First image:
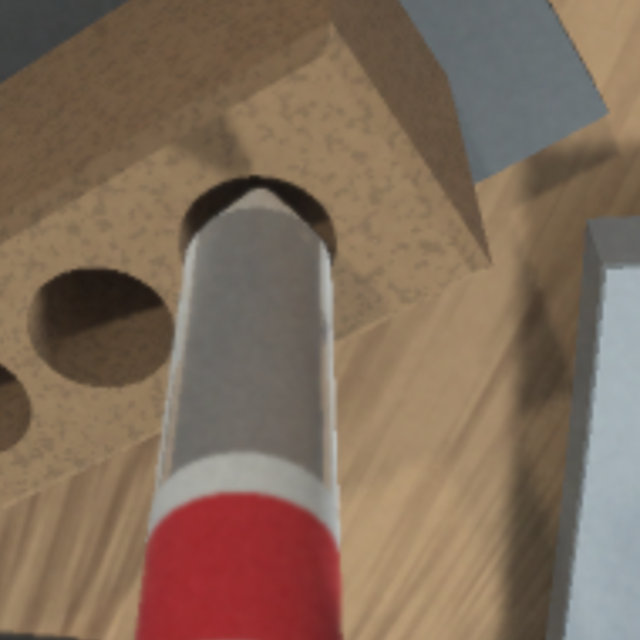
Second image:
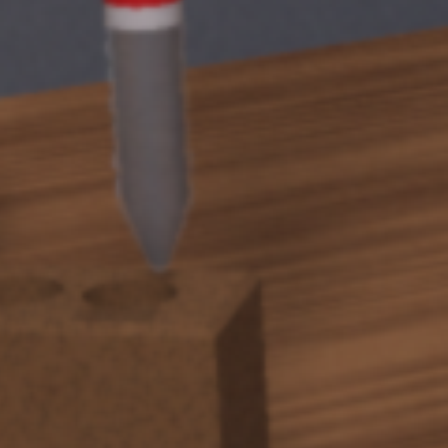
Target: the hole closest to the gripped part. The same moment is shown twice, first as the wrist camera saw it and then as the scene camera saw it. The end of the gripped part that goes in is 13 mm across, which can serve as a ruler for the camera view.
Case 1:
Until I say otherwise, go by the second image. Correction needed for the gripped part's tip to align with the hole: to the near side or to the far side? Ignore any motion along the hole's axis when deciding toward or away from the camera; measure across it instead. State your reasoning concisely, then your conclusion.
The second image: tip at (159, 269), hole at (129, 293)
The first image: tip at (260, 203), hole at (257, 244)
Let g be the gap along the axis, d the offset away from the second image's camera, and s the offset to the right in the second image
s ≈ 5.3 mm
In the second image it looks 3.9 mm out along the axis: 0.95 g + 0.3 d = 3.9
In the first image it looks 0.1 mm across the axis (right is positive): -0.79 d + 0.62 s = 0.1
Solving: g = 2.8 mm, d = 4.0 mm
Answer: near side
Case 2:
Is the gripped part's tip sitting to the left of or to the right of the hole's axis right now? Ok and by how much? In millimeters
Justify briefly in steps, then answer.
Tip at (159, 269), hole at (129, 293)
Gap along the axis ≈ 2.8 mm
Pushed straight in, it lands at (160, 284)
Its miss has a component of 31.4 px right
Scale that way ≈ 5.94 px/mm
Offset = 31.4 / 5.94 = 5.3 mm
Answer: right, 5.3 mm
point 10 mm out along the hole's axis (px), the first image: (254, 301)
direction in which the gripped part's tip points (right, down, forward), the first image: [0.02, -0.55, 0.83]
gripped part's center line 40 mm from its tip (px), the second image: (145, 39)
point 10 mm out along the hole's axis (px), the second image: (126, 237)
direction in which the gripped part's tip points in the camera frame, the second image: [0.03, 0.93, 0.35]
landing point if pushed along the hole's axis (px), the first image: (261, 188)
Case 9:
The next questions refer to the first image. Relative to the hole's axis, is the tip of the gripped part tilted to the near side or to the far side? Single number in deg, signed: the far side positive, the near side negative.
0
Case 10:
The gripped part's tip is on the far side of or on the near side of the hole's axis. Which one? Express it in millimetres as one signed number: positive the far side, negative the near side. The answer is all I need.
-6.6
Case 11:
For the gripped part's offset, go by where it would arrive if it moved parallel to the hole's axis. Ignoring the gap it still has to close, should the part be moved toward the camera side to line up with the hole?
No
